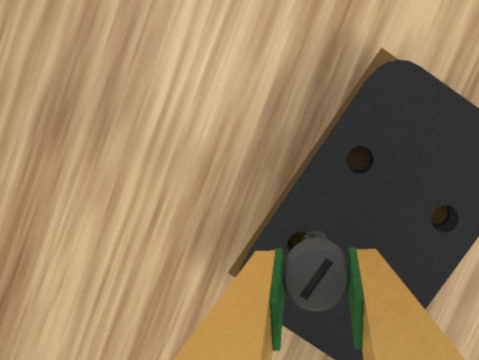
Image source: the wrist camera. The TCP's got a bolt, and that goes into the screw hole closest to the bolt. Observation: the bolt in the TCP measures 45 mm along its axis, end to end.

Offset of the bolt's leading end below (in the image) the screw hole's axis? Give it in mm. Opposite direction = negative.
-6
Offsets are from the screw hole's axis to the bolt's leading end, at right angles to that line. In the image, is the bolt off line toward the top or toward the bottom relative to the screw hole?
Toward the top
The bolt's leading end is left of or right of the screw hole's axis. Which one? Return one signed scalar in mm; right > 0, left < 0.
+6
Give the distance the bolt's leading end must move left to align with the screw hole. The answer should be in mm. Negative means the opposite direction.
+6
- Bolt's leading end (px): (315, 243)
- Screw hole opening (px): (300, 245)
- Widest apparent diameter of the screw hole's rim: 27 px
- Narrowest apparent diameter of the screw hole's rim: 27 px
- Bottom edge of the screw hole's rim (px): (300, 258)
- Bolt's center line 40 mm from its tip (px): (316, 273)
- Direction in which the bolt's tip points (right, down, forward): [0.00, -0.12, 0.99]
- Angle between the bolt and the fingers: 17.3°
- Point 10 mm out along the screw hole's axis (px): (300, 251)
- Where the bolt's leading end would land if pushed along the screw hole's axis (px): (315, 231)
